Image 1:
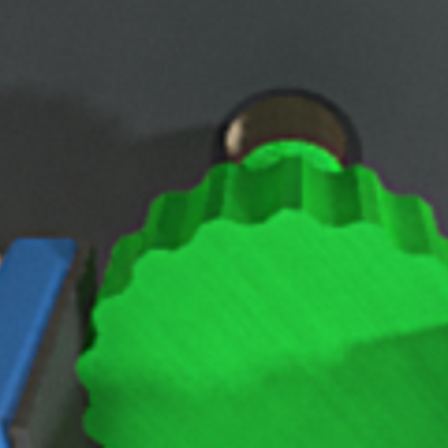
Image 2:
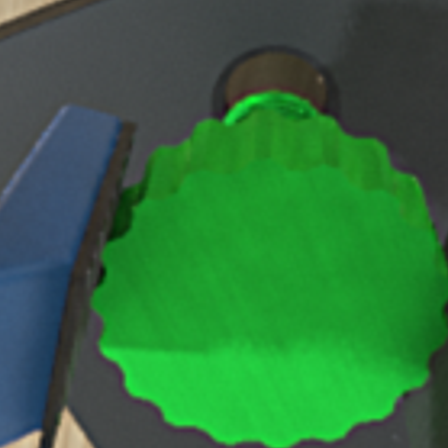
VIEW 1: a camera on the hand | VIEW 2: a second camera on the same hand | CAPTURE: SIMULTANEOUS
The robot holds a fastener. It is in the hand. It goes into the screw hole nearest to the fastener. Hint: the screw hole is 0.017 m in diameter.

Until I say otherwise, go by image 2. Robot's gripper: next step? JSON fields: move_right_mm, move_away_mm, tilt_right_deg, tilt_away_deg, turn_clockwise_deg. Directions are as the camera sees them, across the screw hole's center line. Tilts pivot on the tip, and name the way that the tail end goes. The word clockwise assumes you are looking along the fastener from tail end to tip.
{"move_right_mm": 0.4, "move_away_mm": 0.1, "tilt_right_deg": 0, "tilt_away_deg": 0, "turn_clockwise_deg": 0}
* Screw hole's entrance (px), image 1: (286, 159)
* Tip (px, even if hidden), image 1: (289, 195)
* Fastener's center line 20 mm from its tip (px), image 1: (288, 272)
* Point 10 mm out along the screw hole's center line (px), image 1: (286, 189)
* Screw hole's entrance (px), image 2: (275, 106)
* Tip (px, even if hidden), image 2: (273, 138)
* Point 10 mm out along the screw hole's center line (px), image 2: (276, 133)
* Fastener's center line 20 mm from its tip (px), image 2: (272, 206)
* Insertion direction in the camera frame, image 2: [-0.03, -0.44, 0.90]
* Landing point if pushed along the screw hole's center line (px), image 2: (273, 105)
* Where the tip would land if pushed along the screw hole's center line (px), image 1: (289, 159)
